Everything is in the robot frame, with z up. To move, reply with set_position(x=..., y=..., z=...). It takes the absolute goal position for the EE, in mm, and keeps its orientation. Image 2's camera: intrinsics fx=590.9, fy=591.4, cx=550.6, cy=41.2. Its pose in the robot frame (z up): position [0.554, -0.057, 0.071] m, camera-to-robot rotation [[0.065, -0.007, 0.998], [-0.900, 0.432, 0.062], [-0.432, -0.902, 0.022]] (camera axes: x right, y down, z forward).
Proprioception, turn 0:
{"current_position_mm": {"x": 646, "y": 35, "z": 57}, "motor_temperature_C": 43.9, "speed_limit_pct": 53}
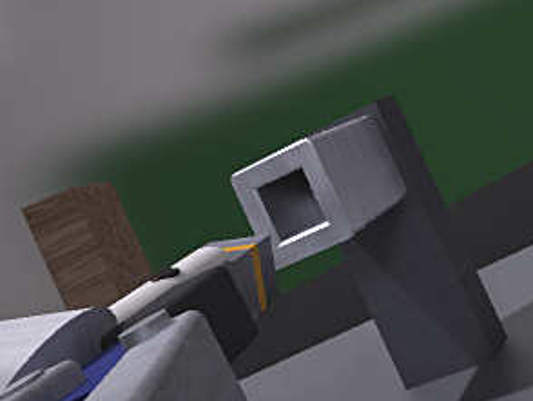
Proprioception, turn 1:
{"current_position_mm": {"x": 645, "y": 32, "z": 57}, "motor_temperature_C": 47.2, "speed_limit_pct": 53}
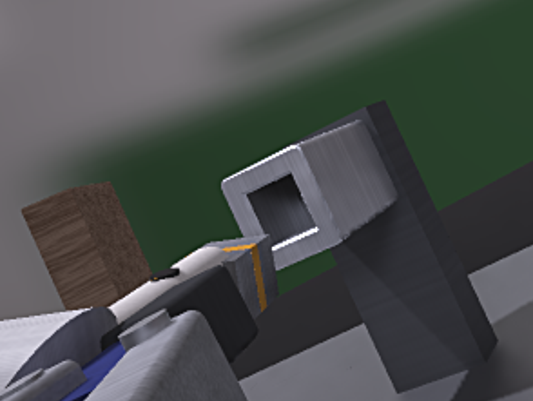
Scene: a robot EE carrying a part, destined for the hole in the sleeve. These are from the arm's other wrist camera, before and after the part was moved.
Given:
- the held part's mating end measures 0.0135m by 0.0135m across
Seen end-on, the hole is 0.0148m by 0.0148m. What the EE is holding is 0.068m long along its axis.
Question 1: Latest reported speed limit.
53%

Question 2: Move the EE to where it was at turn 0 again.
set_position(x=646, y=35, z=57)

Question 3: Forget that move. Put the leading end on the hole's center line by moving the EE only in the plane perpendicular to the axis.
set_position(x=645, y=32, z=64)

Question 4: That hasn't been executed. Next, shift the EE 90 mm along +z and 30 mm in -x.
set_position(x=615, y=32, z=147)
